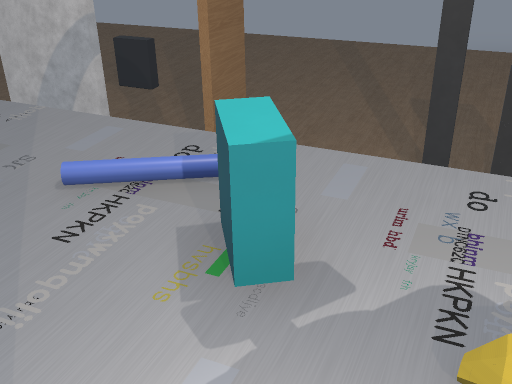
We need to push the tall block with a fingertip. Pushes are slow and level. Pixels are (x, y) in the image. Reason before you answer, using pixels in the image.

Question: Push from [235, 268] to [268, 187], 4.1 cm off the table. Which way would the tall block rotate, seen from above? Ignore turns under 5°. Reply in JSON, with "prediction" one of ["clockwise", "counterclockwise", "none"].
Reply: Center of mass: [252, 187]
Looking along the push, its line passes 0.9 cm right of the center of mass.
Pushing on the right turns it counterclockwise.
Answer: {"prediction": "counterclockwise"}
